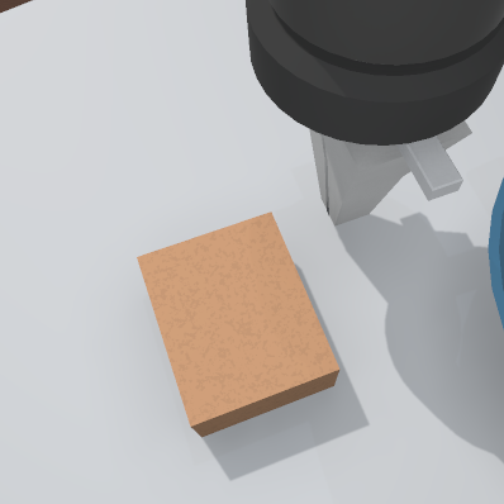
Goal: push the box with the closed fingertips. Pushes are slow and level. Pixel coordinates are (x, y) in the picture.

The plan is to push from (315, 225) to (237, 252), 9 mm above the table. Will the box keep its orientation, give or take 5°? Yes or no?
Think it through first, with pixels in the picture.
In the picture, it goes mostly left.
The center of mass is at (237, 322). Projected to the push's height, it's at (238, 326).
The push's line passes above the center of mass.
Pushing left, above the center of mass, turns it counterclockwise.
Answer: No
